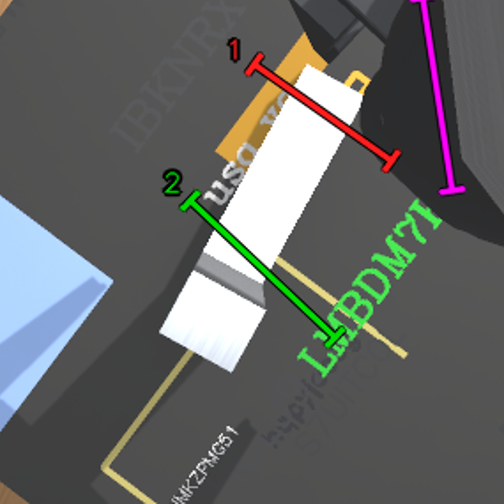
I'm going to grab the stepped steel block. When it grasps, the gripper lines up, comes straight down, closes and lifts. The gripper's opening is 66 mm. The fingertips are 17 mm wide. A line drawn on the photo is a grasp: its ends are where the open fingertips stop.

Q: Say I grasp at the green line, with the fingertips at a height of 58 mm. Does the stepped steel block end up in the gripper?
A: No.
